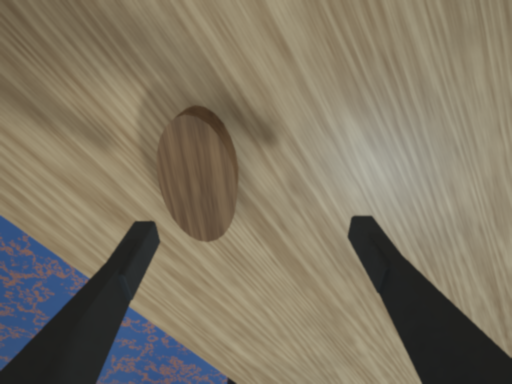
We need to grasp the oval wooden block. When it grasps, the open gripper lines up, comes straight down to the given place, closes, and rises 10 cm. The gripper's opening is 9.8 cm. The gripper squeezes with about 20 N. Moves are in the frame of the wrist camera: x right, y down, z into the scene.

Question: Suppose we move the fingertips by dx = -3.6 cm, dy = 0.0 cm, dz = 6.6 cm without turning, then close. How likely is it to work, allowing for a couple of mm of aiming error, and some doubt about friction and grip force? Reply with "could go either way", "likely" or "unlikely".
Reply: could go either way
